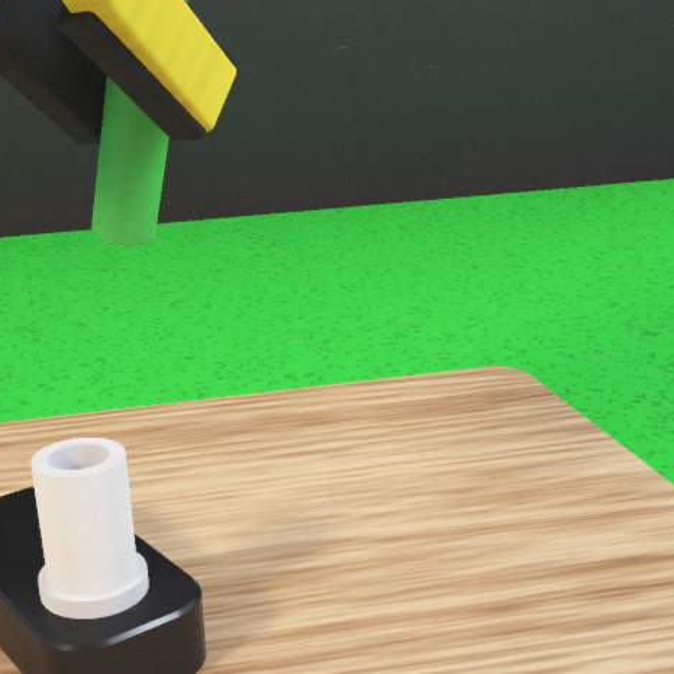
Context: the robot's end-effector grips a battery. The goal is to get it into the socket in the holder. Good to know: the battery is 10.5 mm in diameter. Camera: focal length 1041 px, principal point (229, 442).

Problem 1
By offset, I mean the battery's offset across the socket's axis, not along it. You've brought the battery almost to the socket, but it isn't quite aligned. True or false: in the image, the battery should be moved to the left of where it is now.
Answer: True
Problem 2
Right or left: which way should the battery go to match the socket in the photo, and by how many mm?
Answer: Left, 12 mm
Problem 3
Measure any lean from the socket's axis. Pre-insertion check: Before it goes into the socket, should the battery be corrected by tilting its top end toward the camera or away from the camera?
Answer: Its top end should be tilted 13° away from the camera.
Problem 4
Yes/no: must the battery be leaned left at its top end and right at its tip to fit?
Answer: yes
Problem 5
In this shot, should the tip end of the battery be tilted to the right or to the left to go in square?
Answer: It should be tilted to the right.
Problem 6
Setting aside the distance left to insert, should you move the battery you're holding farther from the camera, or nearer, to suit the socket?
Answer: Farther
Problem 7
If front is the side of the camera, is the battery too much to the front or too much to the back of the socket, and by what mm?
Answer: Too much to the front, 19 mm.
